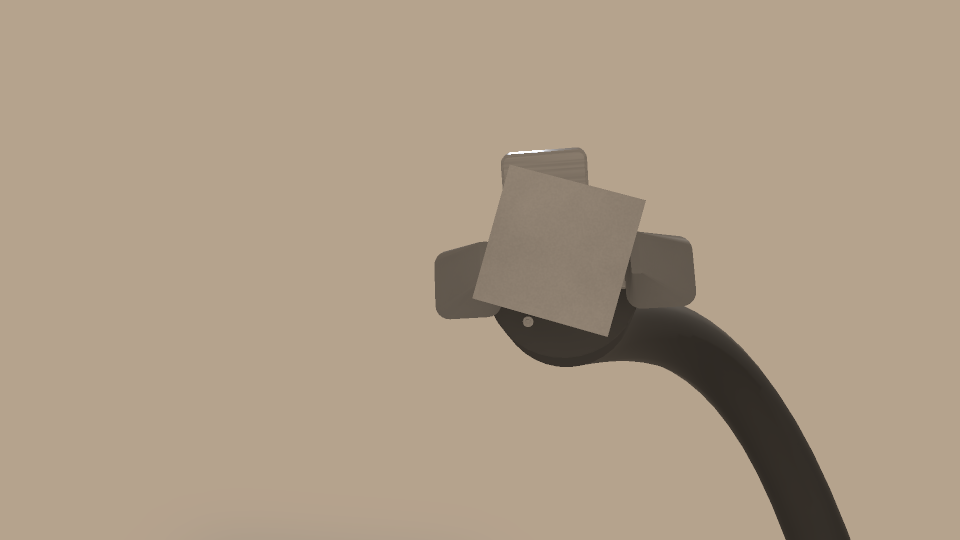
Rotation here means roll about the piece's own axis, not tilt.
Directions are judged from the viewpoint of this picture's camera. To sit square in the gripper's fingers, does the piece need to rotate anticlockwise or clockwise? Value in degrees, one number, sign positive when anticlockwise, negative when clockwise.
19
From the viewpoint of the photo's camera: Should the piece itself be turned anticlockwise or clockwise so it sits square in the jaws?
Anticlockwise
